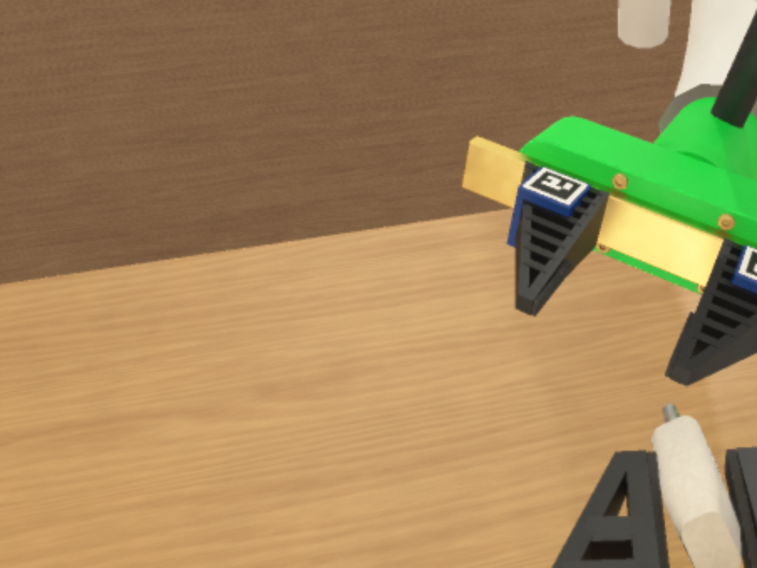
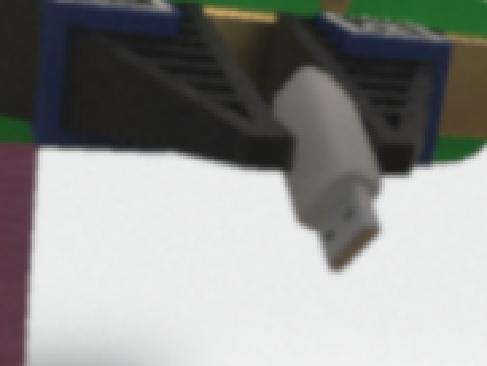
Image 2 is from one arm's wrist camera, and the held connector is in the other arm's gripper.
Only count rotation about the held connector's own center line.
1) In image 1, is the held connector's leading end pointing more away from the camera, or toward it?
Away
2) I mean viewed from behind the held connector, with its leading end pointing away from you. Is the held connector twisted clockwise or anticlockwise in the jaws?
Anticlockwise
